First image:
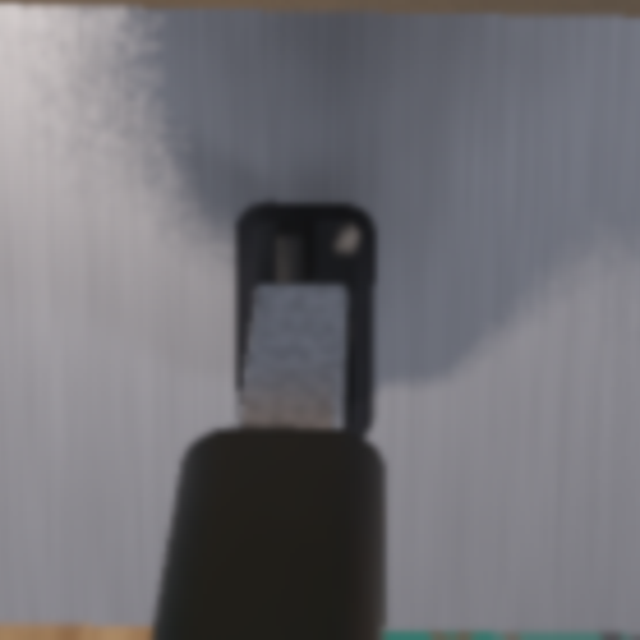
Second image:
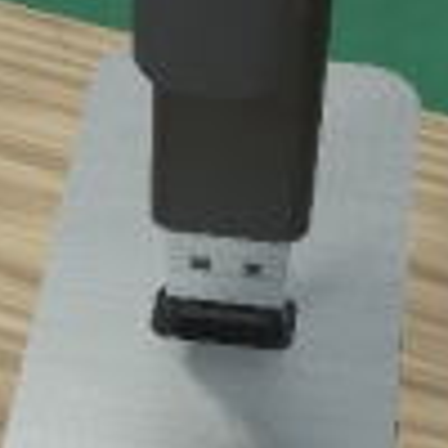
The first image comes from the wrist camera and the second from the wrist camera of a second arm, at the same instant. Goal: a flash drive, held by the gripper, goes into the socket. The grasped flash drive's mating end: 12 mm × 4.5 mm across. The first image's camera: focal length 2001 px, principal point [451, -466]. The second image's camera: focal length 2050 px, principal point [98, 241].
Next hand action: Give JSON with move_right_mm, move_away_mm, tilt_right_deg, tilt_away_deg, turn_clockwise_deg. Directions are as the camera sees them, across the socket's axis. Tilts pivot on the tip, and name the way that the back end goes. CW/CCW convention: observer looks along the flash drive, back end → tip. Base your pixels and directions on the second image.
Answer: {"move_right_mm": -0.1, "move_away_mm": 0.1, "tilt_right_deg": 0, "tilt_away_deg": 0, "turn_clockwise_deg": 0}
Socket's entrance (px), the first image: [305, 325]
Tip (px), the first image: [301, 384]
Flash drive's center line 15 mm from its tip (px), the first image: [279, 617]
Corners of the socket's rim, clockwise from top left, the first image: [255, 219], [356, 221], [354, 428], [256, 426]
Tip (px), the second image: [227, 287]
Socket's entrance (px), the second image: [224, 317]
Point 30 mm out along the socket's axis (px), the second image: [236, 107]
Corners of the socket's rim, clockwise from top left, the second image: [166, 291], [287, 305], [282, 343], [159, 329]
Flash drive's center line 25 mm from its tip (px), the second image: [238, 110]
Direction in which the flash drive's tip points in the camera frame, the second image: [0.01, 0.68, 0.74]
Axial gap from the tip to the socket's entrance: 4.9 mm
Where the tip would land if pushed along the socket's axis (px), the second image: [225, 318]
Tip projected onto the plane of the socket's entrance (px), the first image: [308, 323]
